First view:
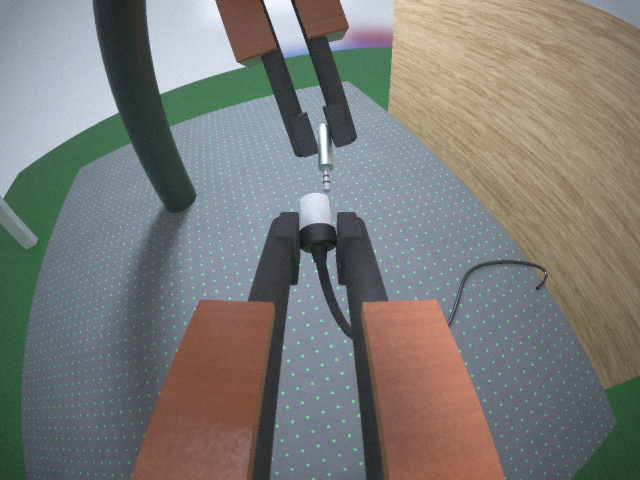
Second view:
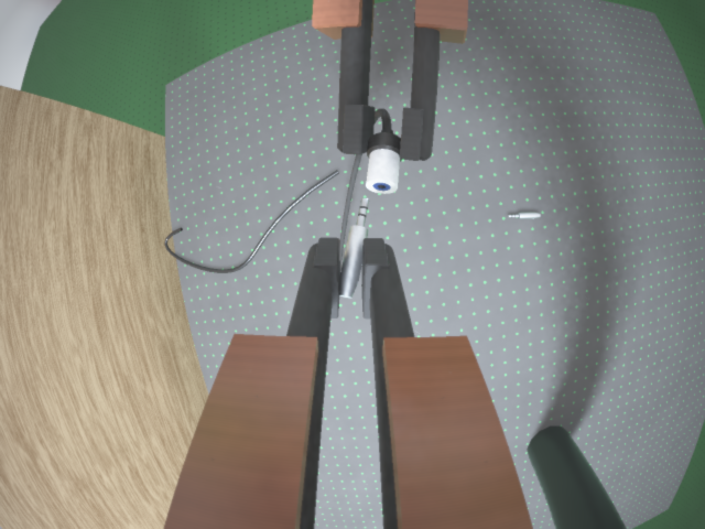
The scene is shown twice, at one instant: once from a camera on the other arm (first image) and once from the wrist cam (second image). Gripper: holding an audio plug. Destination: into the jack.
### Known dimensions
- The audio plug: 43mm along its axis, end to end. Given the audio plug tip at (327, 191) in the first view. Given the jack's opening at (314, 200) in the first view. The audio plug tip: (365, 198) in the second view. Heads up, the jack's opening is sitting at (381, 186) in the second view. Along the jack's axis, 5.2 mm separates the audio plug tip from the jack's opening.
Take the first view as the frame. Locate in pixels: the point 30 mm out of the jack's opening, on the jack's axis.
(309, 150)

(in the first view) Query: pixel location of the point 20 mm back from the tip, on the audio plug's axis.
(325, 158)

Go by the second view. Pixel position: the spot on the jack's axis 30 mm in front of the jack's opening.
(374, 254)

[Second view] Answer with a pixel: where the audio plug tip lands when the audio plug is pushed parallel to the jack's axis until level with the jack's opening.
(366, 188)

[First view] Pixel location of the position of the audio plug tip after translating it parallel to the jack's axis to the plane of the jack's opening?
(328, 200)

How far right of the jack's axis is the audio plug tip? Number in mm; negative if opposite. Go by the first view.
6.6

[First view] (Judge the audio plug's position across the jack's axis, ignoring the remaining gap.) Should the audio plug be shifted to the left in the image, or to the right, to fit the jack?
It should be shifted to the left.

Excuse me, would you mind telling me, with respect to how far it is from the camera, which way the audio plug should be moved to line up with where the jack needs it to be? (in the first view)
Nearer the camera

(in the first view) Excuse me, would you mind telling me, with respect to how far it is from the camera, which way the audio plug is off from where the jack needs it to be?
Too far from the camera
